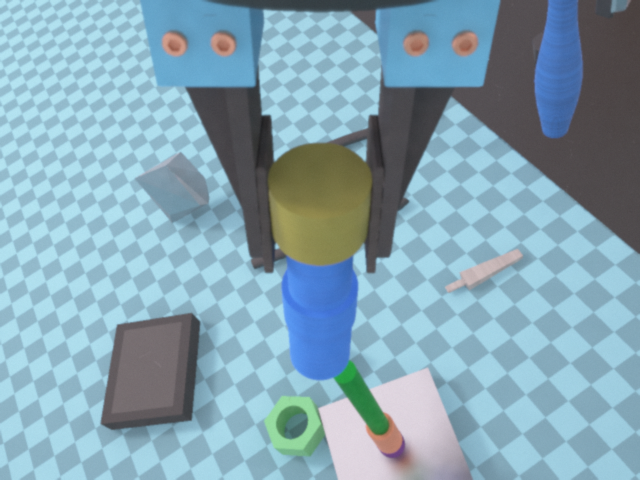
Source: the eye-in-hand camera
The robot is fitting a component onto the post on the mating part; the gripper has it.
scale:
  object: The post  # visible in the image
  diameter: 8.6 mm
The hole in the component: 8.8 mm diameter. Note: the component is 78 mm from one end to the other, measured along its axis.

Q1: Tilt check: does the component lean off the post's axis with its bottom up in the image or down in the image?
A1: Down
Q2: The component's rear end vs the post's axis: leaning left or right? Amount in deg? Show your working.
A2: Bottom at (319, 353)
50 mm back along its center line: (319, 257)
If it were straight, that would be at (265, 274)
The difference has a component of 52.5 px right
At about 3.98 px/mm, that's 52.5 / 3.98 = 13.2 mm
Its rear end leans asin(13.2 / 50) = 15° that way, so its bottom points left
Final answer: 15 deg right
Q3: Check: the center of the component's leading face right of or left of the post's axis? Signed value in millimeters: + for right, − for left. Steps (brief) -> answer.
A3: Bottom at (319, 353), post at (343, 371)
Gap along the axis ≈ 23.9 mm
Pushed straight on, it lands at (338, 380)
Its miss has a component of 5.3 px left
Scale that way ≈ 2.89 px/mm
Offset = 5.3 / 2.89 = 1.8 mm
Final answer: -1.8
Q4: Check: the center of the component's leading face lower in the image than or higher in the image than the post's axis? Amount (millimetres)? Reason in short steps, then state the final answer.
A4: Bottom at (319, 353), post at (343, 371)
Gap along the axis ≈ 23.9 mm
Pushed straight on, it lands at (338, 380)
Its miss has a component of 8.4 px down in the image
Scale that way ≈ 2.83 px/mm
Offset = 8.4 / 2.83 = 3.0 mm
Final answer: 3.0 mm lower
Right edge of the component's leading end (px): (349, 353)
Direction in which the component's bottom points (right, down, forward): [0.00, 0.61, 0.79]
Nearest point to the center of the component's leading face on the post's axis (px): (325, 343)
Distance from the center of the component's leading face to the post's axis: 3.5 mm
